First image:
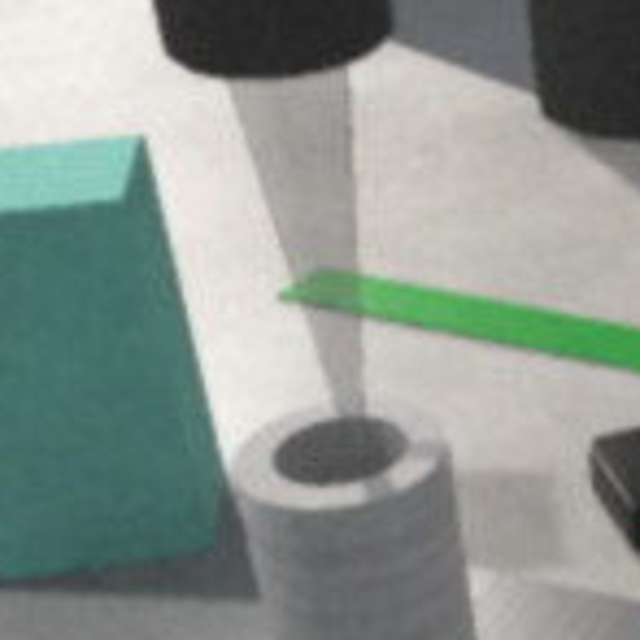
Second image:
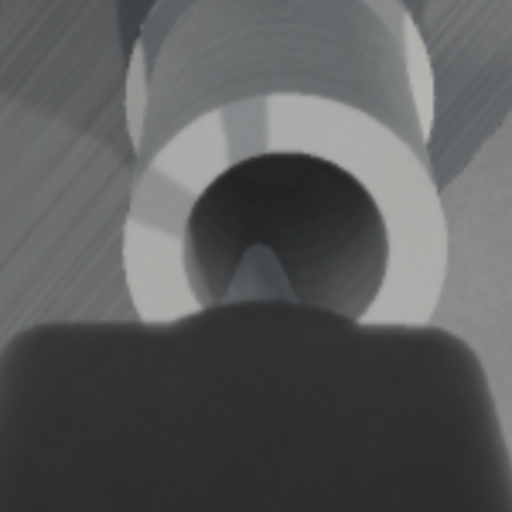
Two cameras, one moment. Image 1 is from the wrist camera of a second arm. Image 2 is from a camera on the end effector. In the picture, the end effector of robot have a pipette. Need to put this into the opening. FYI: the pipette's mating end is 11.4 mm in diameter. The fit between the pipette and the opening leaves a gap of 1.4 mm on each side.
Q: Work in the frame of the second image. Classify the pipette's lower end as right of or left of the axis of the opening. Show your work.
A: Leading end at (259, 260), opening at (285, 251)
Gap along the axis ≈ 1.3 mm
Pushed straight in, it lands at (259, 254)
Its miss has a component of 26.4 px left
Scale that way ≈ 14.69 px/mm
Offset = 26.4 / 14.69 = 1.8 mm
So: Left
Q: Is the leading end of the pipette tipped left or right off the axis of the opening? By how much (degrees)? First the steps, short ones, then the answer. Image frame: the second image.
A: Leading end at (259, 260)
10 mm back along its center line: (260, 304)
If it were straight, that would be at (259, 308)
The difference has a component of 0.8 px right
At about 15.71 px/mm, that's 0.8 / 15.71 = 0.1 mm
Its back end leans asin(0.1 / 10) = 1° that way, so its leading end points left
So: 1° left
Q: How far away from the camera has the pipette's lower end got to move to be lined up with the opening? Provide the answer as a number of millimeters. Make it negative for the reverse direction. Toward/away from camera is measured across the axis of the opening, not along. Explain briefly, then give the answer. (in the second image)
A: The second image: leading end at (259, 260), opening at (285, 251)
The first image: leading end at (355, 434), opening at (340, 450)
Let g be the gap along the axis, d the offset away from the second image's camera, and s the offset to the right in the second image
s ≈ -1.8 mm
In the second image it looks 0.6 mm out along the axis: 0.3 g + 0.95 d + 0.02 s = 0.6
In the first image it looks 1.3 mm out along the axis: 0.87 g + 0.49 d - 0.02 s = 1.3
Solving: g = 1.3 mm, d = 0.3 mm
So: -0.3
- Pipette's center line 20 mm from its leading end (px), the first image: (322, 258)
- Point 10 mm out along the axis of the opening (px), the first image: (324, 364)
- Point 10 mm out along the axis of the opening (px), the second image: (287, 298)
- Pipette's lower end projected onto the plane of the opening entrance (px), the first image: (357, 445)
